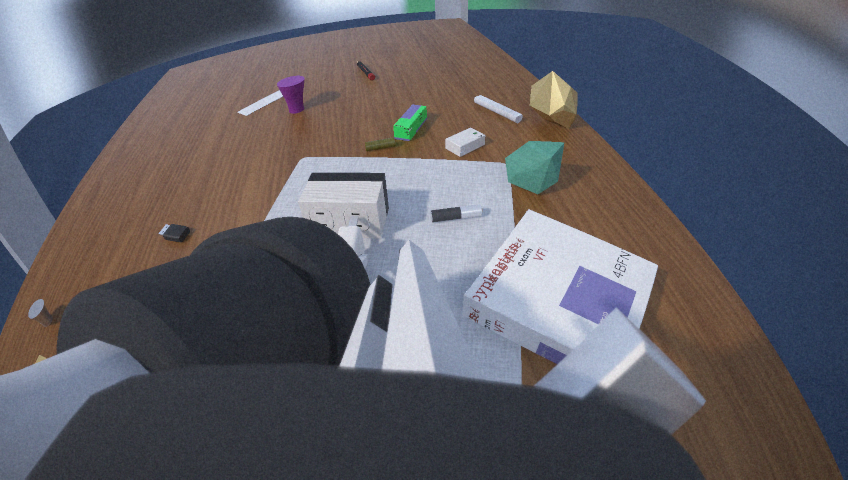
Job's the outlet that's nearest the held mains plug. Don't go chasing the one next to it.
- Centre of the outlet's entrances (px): x=356, y=220
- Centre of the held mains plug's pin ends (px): x=355, y=222
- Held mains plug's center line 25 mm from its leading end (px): x=351, y=244
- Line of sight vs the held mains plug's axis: 41.9°
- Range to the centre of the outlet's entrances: 32.3 cm
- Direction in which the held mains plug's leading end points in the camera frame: [0.02, -0.68, 0.73]
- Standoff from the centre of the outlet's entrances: 2.9 mm
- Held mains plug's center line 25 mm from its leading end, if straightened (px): x=349, y=244
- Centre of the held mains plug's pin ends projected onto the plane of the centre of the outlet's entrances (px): x=356, y=220
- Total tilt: 4.3°
